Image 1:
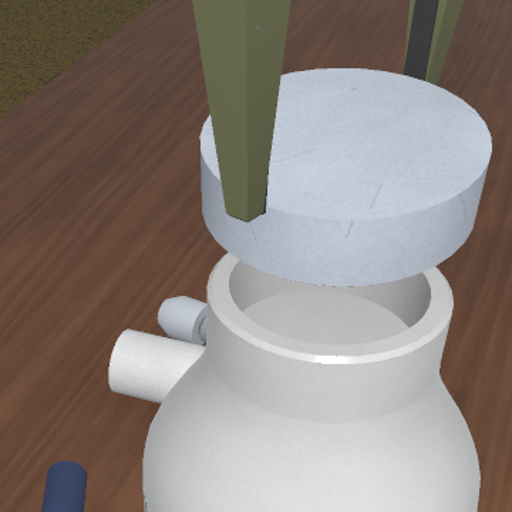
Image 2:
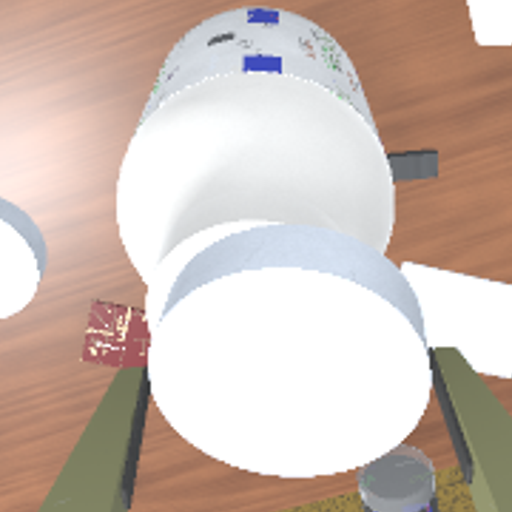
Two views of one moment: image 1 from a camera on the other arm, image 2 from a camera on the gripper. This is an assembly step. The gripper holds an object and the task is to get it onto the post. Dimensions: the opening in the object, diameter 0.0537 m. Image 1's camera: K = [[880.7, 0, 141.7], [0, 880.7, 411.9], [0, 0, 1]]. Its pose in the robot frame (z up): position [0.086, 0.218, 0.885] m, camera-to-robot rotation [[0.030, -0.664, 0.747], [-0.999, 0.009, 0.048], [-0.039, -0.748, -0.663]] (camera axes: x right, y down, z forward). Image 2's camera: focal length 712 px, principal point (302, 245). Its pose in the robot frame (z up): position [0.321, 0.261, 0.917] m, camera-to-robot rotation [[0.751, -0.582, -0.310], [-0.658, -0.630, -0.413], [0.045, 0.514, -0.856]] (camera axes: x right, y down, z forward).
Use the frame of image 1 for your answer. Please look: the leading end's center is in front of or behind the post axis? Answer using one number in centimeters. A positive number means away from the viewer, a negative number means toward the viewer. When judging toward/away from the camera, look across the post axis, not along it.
1.06
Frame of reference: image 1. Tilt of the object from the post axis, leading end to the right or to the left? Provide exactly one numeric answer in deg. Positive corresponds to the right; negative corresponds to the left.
1
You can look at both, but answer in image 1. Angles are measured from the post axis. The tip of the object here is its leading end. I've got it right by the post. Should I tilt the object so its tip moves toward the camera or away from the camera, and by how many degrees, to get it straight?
Tip toward the camera, 6°
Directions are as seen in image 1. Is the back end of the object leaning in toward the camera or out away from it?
toward
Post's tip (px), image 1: (328, 285)
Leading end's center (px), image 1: (335, 201)
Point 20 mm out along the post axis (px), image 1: (338, 201)
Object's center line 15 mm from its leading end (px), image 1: (342, 138)
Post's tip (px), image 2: (255, 317)
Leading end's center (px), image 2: (293, 333)
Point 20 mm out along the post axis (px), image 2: (253, 372)
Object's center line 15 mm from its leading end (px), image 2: (288, 381)
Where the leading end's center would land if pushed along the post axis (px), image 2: (291, 296)
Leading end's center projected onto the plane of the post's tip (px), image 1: (328, 259)
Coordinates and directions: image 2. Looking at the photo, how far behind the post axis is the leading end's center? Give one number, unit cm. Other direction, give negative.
-0.59
